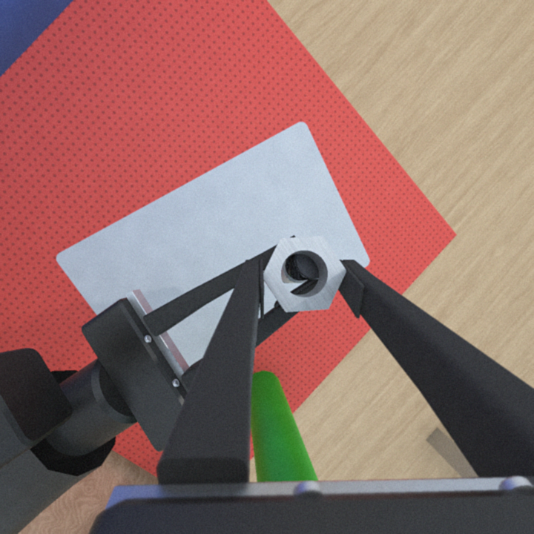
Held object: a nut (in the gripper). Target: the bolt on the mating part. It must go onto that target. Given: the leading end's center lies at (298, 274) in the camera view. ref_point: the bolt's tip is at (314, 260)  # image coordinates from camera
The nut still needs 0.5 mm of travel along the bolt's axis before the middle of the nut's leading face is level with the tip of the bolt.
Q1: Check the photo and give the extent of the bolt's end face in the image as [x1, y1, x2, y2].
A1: [296, 242, 332, 278]

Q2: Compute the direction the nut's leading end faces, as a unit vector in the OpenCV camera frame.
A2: [-0.02, 0.06, 1.00]

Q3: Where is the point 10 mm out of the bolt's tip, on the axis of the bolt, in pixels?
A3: (318, 258)

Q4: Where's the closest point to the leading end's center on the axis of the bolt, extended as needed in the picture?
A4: (314, 260)

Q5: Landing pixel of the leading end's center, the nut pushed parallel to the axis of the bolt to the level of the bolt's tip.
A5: (298, 274)

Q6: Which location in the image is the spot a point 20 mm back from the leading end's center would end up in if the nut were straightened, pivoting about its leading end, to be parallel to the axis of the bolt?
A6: (304, 272)

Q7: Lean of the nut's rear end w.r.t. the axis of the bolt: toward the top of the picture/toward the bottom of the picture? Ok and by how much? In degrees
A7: down, 1°

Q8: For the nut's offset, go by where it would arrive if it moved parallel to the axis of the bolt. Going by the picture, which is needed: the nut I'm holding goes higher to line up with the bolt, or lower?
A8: higher
